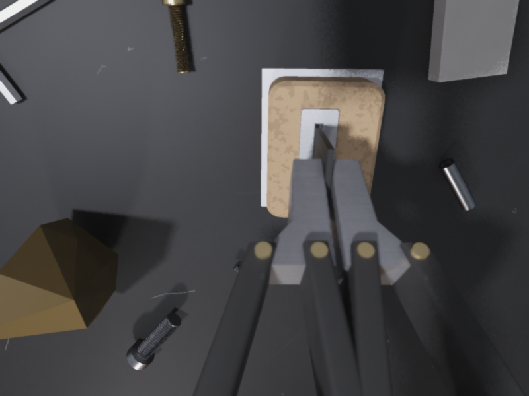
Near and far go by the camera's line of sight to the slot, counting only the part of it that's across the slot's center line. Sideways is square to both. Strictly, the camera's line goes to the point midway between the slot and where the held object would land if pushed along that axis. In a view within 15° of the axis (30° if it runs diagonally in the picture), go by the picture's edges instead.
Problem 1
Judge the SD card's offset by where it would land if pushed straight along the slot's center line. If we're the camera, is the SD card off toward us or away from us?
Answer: toward us
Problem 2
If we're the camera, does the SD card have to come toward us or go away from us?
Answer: away from us
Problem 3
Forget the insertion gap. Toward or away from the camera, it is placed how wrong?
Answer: Too much toward the camera
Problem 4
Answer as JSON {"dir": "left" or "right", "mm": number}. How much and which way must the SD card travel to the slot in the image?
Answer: {"dir": "right", "mm": 1}
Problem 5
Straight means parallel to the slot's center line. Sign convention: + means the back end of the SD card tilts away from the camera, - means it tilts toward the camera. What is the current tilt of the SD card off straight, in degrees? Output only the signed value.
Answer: -2
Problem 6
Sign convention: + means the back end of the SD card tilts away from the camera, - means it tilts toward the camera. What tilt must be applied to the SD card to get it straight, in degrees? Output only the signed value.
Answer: +2
